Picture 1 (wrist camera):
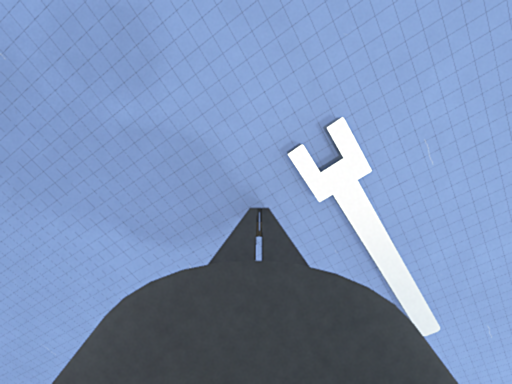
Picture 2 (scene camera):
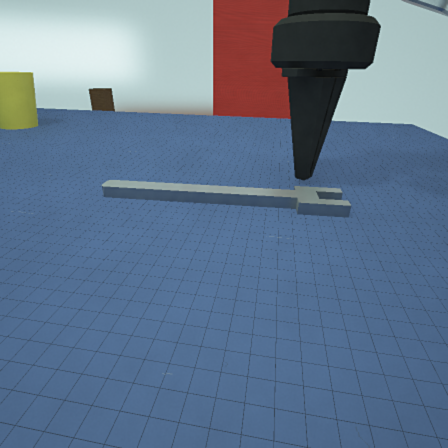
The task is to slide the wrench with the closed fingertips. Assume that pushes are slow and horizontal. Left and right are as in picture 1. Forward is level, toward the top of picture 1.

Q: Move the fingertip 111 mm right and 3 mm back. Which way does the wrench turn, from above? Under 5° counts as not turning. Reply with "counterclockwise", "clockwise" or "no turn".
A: clockwise
